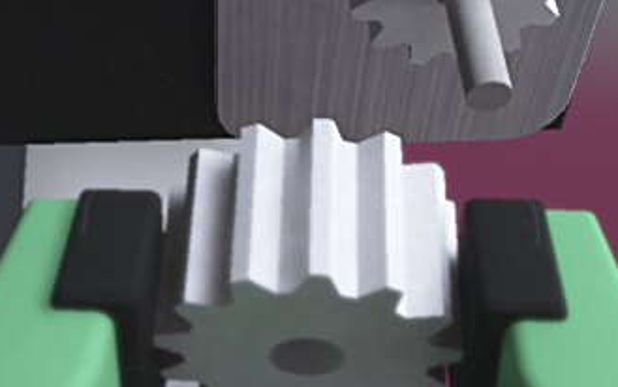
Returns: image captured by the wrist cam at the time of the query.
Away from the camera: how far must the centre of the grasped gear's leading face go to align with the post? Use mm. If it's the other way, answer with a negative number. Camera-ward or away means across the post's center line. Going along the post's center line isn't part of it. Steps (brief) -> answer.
Leading end at (311, 209), post at (489, 96)
Gap along the axis ≈ 17.1 mm
Pushed straight on, it lands at (296, 72)
Its miss has a component of 57.5 px closer to the camera
Scale that way ≈ 6.24 px/mm
Offset = 57.5 / 6.24 = 9.2 mm
Final answer: 9.2
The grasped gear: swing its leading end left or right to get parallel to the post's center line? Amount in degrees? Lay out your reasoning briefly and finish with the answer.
Leading end at (311, 209)
10 mm back along its center line: (309, 302)
If it were straight, that would be at (321, 301)
The difference has a component of 12.3 px left
At about 11.34 px/mm, that's 12.3 / 11.34 = 1.1 mm
Its back end leans asin(1.1 / 10) = 6° that way, so its leading end points right
Final answer: Left, 6 degrees
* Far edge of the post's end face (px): (490, 111)
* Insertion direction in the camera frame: [-0.10, -0.78, 0.62]
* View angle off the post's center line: 51 degrees
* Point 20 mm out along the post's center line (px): (526, 253)
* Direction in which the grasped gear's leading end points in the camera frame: [0.01, -0.78, 0.62]
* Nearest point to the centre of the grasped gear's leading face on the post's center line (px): (520, 228)
